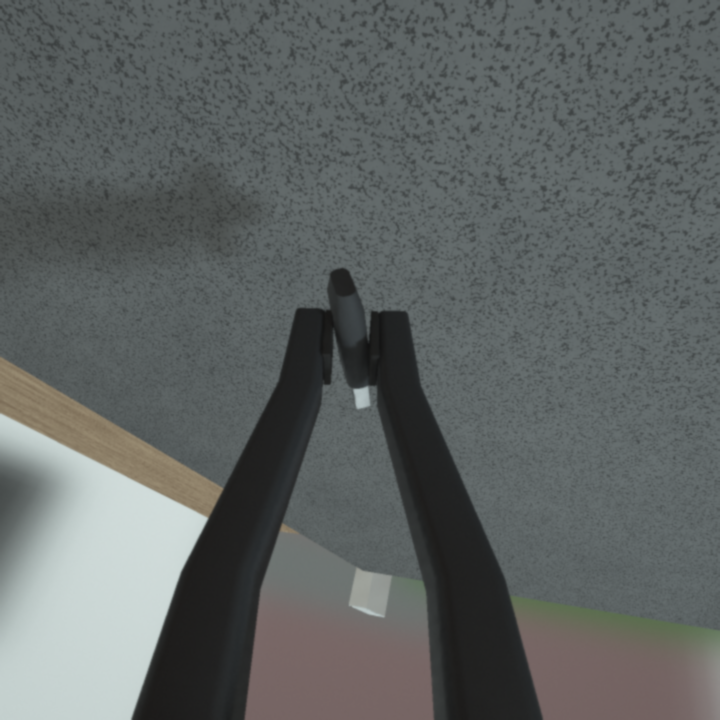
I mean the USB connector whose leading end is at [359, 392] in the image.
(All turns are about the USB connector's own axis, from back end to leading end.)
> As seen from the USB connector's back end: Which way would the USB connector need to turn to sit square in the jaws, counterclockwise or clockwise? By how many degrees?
15 degrees clockwise
